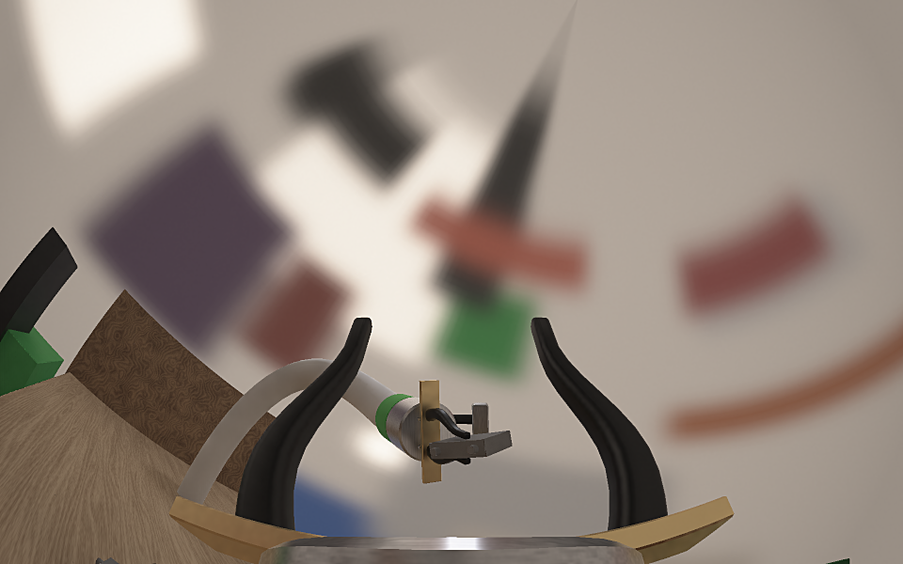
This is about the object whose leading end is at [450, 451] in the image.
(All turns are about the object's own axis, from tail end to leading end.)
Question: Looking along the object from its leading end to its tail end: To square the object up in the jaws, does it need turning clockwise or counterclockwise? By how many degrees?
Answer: clockwise, 11°
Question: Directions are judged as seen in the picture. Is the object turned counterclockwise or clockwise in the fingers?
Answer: counterclockwise
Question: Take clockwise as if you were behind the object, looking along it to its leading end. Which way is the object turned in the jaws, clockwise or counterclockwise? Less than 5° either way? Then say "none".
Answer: clockwise
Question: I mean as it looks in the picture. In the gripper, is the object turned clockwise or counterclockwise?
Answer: counterclockwise
